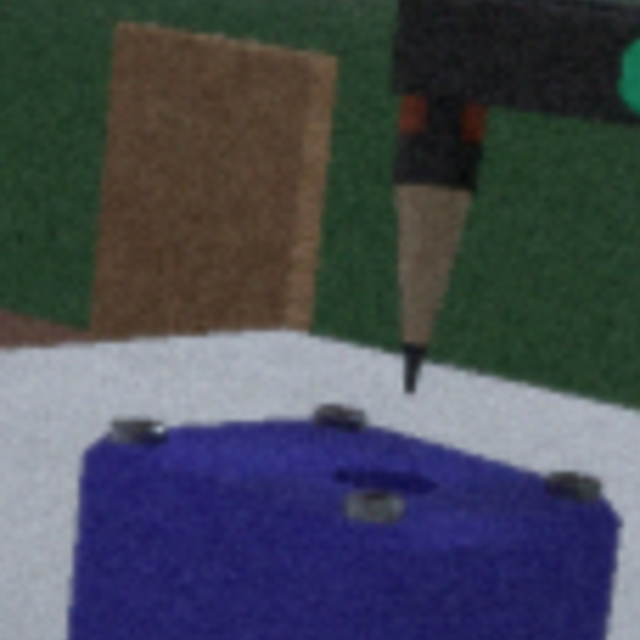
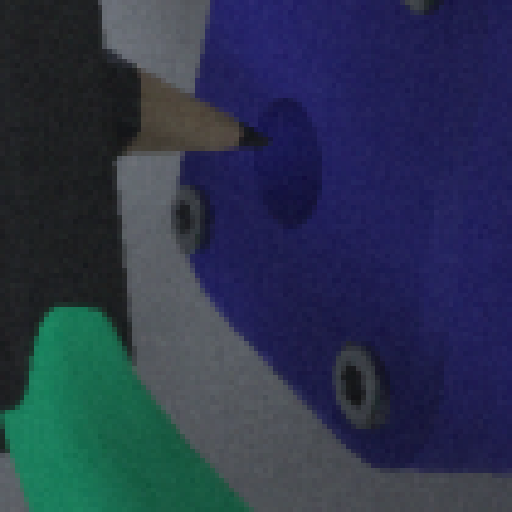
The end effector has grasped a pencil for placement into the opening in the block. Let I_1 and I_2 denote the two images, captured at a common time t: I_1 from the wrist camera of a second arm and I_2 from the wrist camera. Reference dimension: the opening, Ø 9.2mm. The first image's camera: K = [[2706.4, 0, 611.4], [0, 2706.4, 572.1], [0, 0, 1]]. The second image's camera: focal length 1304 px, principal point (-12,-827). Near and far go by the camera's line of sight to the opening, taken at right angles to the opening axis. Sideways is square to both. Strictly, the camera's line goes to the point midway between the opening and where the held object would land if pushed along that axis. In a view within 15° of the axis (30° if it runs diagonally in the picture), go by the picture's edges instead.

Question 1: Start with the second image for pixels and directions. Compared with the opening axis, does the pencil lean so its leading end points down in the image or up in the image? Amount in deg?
down, 3°

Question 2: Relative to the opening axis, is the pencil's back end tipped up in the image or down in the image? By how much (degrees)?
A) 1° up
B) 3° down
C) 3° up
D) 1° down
C

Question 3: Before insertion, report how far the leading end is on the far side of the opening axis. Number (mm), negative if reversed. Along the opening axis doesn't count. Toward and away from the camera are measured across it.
-5.4

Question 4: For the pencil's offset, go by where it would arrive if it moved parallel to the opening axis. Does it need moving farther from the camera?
Yes.

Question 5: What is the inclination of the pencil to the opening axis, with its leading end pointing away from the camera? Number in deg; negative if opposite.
9

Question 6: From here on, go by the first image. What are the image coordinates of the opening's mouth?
(385,480)

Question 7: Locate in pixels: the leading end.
(408,394)

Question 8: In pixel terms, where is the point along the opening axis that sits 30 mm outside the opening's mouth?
(426,110)

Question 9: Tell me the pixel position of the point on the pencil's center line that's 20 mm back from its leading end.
(438,153)

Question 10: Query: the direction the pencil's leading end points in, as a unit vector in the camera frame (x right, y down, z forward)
[-0.13, 0.99, 0.06]

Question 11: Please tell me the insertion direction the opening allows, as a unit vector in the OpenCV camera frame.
[-0.13, 0.97, 0.22]

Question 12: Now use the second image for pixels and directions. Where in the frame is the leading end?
(267,141)

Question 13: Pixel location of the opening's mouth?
(286,161)

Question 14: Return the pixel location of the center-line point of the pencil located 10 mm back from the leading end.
(179,120)

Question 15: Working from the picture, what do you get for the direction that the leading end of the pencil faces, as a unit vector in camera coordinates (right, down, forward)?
[0.78, 0.47, 0.41]

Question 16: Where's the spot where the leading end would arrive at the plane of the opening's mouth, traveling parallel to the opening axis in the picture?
(328,149)

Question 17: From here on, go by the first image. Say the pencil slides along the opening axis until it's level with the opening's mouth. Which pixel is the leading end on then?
(400,469)
